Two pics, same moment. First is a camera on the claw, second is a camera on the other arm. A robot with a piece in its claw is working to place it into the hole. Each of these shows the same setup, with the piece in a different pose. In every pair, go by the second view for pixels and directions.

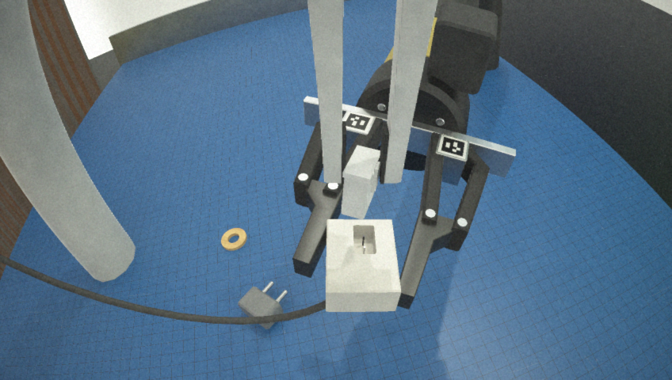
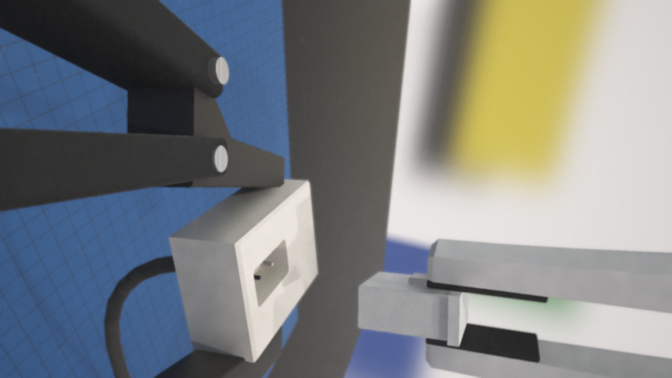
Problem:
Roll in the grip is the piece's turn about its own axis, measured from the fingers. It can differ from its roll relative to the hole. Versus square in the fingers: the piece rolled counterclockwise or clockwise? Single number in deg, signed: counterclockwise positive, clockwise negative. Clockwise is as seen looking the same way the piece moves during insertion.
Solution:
-19
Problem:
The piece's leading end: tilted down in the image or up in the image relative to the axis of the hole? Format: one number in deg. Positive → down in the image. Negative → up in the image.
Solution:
1
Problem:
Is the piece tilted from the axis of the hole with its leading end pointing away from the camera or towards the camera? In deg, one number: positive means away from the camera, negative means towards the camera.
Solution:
3
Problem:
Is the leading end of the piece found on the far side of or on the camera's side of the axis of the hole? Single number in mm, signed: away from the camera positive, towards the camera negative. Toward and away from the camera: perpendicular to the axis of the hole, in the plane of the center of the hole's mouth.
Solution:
3.0
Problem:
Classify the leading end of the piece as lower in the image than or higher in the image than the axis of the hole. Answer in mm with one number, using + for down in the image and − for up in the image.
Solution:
2.8
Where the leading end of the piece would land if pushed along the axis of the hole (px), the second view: (276,285)
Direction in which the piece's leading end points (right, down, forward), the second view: [-0.93, -0.02, 0.37]

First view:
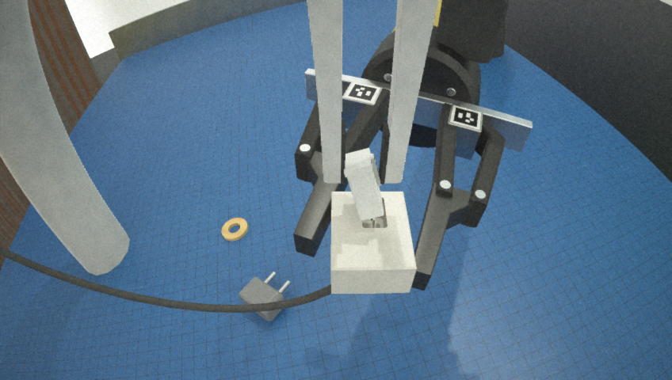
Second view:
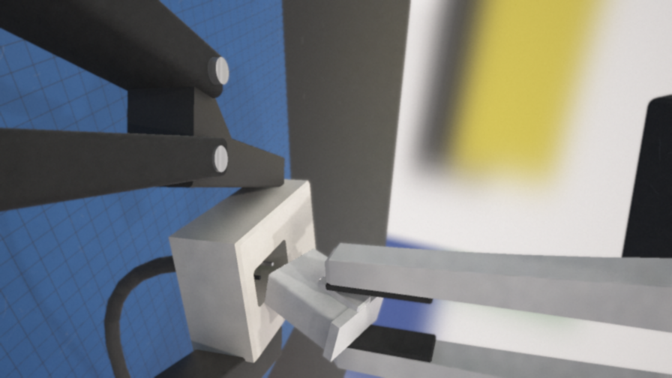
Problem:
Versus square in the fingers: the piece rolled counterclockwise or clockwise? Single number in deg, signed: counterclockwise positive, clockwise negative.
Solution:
-3
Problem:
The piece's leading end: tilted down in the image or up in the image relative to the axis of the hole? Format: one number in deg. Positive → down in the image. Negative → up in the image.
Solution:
-24
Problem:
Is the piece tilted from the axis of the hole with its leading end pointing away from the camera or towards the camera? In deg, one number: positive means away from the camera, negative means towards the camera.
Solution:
6
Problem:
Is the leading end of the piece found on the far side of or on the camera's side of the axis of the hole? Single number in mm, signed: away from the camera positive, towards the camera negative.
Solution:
1.8
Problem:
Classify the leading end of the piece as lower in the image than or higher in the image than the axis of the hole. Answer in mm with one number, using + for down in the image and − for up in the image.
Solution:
0.2
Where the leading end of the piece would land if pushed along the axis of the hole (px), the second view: (276,272)
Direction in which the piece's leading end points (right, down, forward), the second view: [-0.77, -0.42, 0.47]
